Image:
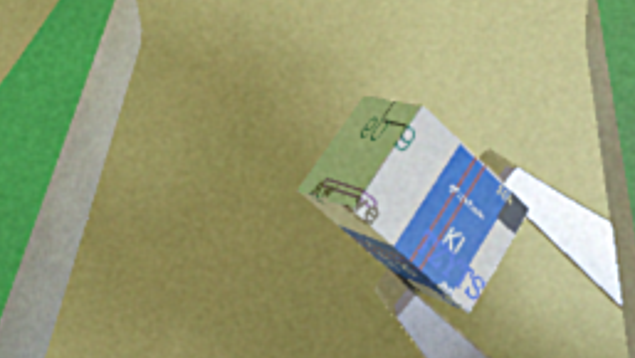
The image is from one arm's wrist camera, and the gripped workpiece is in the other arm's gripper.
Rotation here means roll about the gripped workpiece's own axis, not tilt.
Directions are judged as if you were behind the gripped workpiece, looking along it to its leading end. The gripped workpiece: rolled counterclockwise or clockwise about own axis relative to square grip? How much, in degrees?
13° clockwise
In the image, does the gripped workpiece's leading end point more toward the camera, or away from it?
toward
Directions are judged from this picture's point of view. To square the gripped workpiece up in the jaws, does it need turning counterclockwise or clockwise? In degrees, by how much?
13° clockwise
